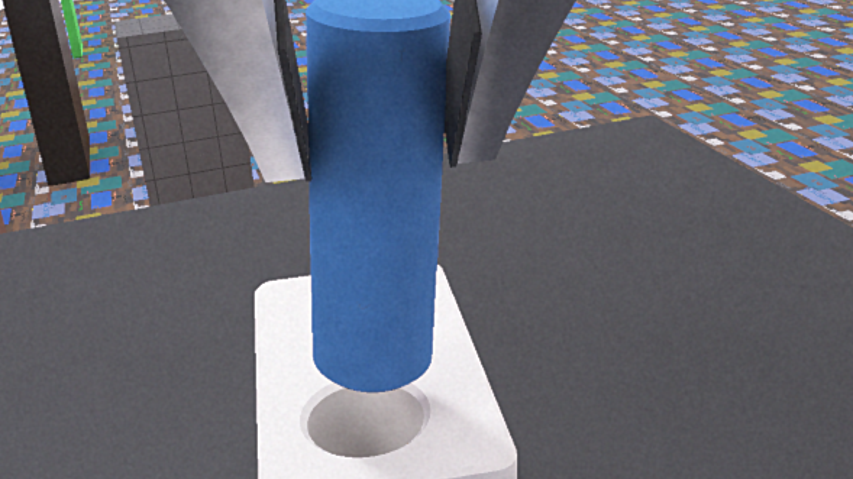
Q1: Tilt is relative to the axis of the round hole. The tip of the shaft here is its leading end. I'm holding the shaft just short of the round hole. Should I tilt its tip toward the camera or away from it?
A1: Toward the camera.

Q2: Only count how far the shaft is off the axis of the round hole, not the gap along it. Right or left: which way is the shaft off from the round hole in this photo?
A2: It's off to the right.

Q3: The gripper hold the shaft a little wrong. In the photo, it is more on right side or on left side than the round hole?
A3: Right side

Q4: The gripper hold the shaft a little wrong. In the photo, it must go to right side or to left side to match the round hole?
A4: Left side

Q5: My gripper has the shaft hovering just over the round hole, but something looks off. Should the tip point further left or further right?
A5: Further right.
